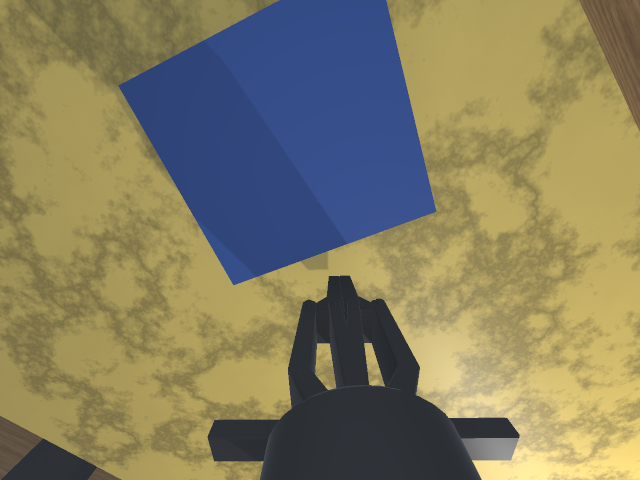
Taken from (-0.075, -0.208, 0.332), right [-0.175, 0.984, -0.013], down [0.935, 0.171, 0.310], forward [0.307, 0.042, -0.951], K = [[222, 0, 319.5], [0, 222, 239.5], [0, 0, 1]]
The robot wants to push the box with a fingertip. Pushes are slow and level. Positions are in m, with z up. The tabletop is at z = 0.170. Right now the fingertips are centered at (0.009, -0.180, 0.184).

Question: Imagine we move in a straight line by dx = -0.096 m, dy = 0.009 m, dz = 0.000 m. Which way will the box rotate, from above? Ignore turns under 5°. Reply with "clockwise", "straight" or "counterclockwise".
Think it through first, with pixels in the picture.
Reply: The push goes from (339, 289) to (385, 158).
In the picture, it goes mostly up.
The center of mass is at (293, 155).
The push's line passes right of the center of mass.
Pushing up, right of the center of mass, turns it counterclockwise.
Answer: counterclockwise

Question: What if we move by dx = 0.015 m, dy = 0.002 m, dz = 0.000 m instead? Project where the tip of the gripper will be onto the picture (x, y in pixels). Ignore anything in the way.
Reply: (338, 306)
